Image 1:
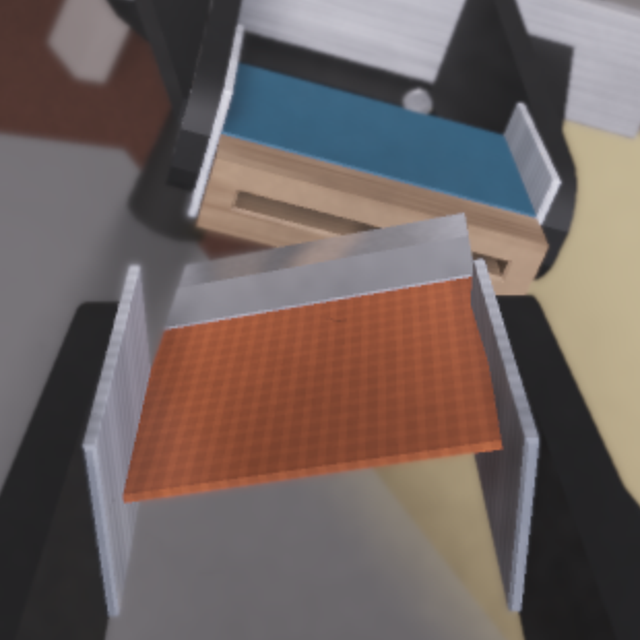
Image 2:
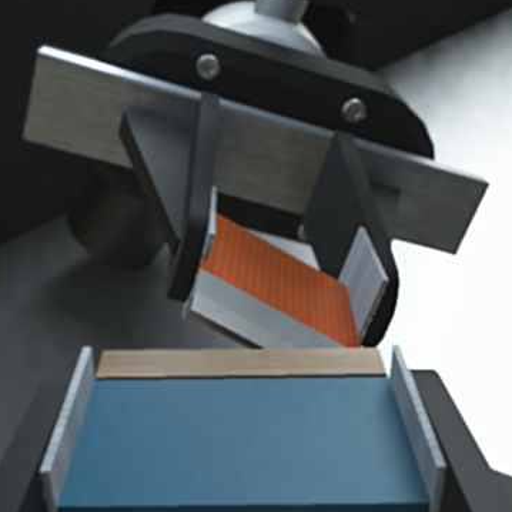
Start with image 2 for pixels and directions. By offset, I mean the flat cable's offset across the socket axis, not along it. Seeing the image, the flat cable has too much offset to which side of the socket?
The right
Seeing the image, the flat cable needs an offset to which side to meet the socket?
The left
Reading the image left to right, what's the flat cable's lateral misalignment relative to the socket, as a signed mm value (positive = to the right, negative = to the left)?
+5 mm
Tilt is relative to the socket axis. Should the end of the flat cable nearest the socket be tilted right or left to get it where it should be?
right
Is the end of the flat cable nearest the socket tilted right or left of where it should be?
left
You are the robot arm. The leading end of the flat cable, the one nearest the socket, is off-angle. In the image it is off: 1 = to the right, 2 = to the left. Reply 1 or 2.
2
